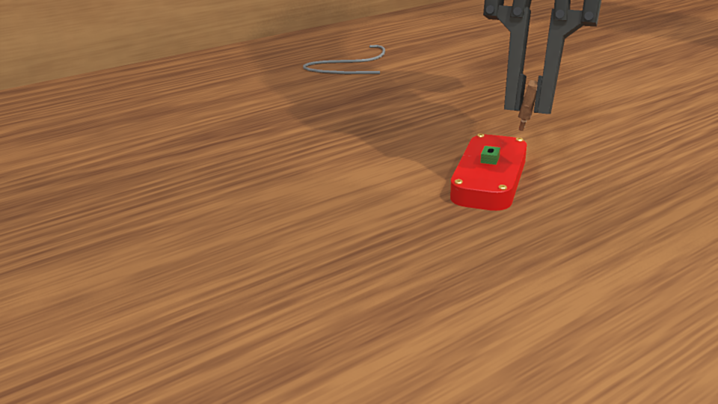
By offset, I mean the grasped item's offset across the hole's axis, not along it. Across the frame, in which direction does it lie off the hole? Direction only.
right
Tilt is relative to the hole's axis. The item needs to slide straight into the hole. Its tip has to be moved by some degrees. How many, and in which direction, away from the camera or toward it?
6.6 degrees, toward the camera.
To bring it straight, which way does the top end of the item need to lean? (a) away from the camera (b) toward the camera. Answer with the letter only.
a
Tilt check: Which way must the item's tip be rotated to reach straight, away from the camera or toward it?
The tip must be rotated 6.6° toward the camera.
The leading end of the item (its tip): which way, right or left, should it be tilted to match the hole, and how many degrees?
Right, 8.4°
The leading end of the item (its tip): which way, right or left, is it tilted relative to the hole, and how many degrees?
Left, 8.4°
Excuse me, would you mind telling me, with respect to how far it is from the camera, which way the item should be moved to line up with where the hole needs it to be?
Farther from the camera
